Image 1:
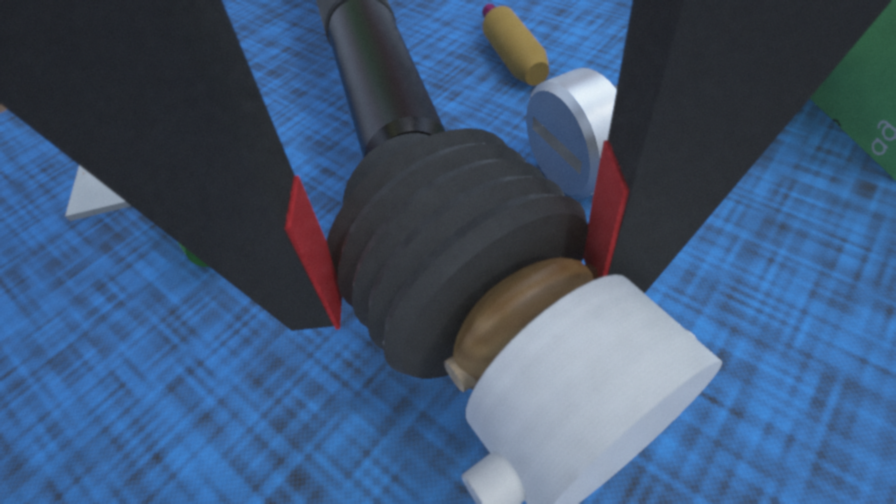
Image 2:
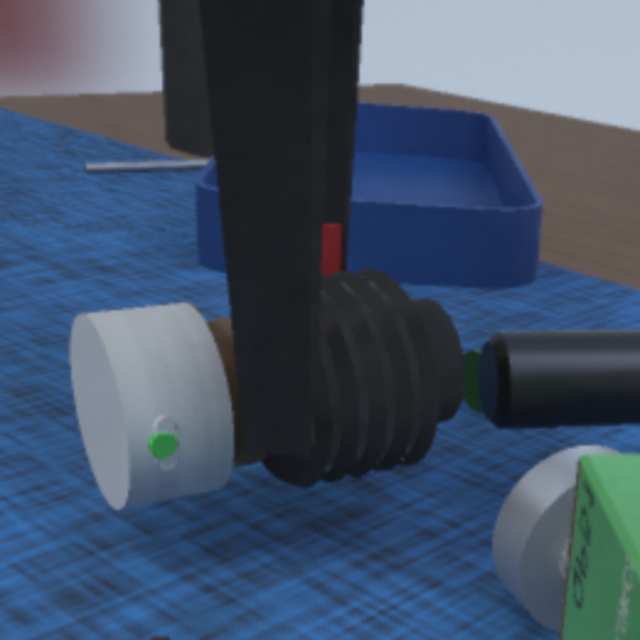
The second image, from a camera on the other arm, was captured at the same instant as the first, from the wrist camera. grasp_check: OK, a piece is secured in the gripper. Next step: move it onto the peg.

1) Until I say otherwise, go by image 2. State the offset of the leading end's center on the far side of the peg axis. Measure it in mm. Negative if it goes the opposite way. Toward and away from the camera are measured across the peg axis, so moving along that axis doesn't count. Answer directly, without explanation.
3.5
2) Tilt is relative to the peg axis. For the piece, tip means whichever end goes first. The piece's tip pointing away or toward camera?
away
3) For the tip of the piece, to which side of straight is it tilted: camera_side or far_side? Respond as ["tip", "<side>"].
["tip", "far_side"]
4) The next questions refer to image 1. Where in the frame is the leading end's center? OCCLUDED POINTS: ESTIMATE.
x=397, y=186
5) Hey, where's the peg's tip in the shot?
x=410, y=159
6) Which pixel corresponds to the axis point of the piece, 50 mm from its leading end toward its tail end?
x=569, y=375
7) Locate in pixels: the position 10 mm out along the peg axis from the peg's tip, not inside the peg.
x=421, y=190
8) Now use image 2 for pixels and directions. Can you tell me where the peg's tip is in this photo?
x=488, y=380
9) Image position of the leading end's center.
x=433, y=360
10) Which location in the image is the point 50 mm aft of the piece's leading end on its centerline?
x=175, y=400
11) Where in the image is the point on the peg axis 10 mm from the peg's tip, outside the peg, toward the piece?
x=437, y=382
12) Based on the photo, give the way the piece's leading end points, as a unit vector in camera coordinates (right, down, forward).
[0.81, -0.18, 0.56]
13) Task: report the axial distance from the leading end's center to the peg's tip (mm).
9.8 mm
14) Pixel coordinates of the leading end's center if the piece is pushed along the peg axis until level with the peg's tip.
x=483, y=359
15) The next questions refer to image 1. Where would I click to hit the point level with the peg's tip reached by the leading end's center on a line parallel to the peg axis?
x=386, y=155
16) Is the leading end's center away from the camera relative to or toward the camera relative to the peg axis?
Toward
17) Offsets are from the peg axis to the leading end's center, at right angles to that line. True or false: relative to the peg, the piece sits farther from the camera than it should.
False
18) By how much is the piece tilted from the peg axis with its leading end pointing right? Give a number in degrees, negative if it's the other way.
-18
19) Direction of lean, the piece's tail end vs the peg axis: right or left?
Right
